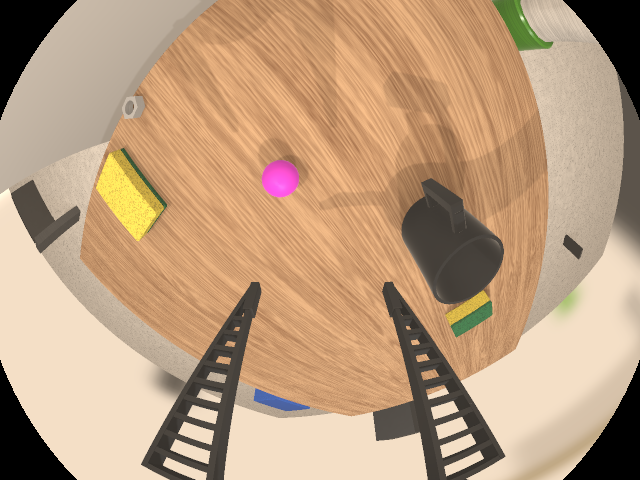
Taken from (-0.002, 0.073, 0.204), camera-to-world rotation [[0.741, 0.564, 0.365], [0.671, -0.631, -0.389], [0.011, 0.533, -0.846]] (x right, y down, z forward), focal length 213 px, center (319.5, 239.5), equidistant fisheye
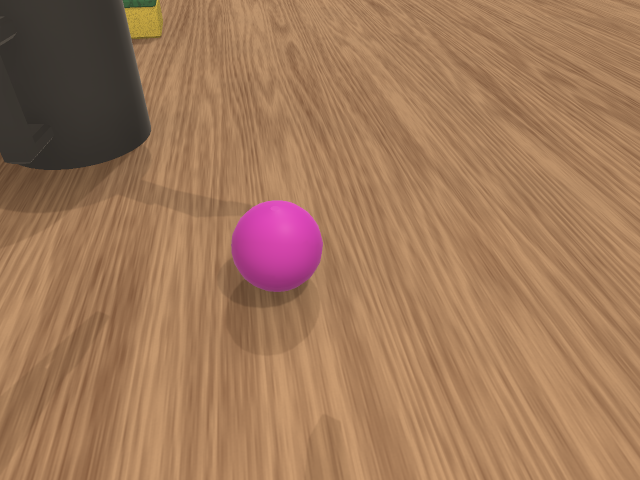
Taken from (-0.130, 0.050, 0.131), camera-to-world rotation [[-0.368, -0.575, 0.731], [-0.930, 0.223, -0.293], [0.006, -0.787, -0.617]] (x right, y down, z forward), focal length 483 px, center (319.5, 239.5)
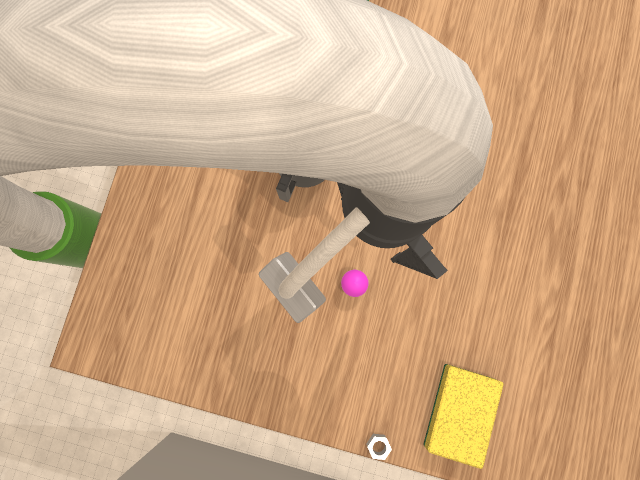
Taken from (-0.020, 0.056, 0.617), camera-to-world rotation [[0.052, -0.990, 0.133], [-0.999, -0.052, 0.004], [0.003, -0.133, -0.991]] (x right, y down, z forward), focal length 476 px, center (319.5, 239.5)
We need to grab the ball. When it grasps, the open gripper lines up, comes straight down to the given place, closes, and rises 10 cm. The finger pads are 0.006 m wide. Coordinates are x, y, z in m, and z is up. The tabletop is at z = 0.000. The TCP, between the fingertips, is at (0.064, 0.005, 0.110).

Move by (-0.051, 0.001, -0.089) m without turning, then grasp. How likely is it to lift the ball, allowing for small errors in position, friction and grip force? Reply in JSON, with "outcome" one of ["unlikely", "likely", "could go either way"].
{"outcome": "could go either way"}
